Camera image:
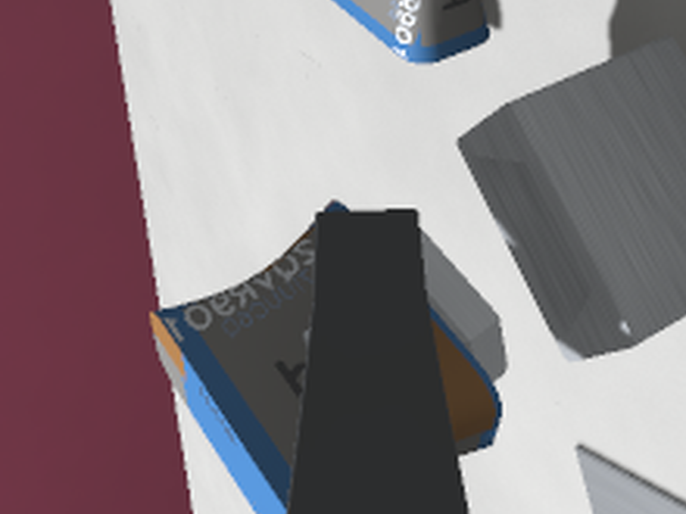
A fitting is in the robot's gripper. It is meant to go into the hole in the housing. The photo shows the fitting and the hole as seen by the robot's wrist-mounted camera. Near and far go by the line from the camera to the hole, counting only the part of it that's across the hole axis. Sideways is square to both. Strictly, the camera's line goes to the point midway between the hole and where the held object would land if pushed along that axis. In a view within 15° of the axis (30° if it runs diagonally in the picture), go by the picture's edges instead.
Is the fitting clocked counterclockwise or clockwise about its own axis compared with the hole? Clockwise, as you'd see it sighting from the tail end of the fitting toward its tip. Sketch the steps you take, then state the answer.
Across its tip, its midline runs from [404, 227] to [510, 349]
Matched to the hole, that would run from [410, 215] to [501, 358]
So it's rolled about 24° counterclockwise
So: Counterclockwise

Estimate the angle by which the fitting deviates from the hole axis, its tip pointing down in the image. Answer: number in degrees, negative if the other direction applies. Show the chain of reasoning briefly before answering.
Tip at [455, 285]
30 mm back along its center line: [284, 405]
If it were straight, that would be at [273, 377]
The difference has a component of 30.3 px down in the image
At about 7.85 px/mm, that's 30.3 / 7.85 = 3.9 mm
Its tail end leans asin(3.9 / 30) = 7° that way, so its tip points up in the image
So: -7

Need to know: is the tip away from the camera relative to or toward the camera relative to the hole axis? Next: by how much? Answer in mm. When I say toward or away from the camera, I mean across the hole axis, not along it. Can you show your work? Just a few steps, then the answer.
Tip at [455, 285], hole at [538, 235]
Gap along the axis ≈ 14.7 mm
Pushed straight in, it lands at [534, 246]
Its miss has a component of 9.0 px away from the camera
Scale that way ≈ 3.31 px/mm
Offset = 9.0 / 3.31 = 2.7 mm
So: 2.7 mm away

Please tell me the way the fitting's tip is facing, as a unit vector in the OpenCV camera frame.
[0.81, -0.41, 0.42]

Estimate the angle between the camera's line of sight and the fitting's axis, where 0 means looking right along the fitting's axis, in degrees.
68
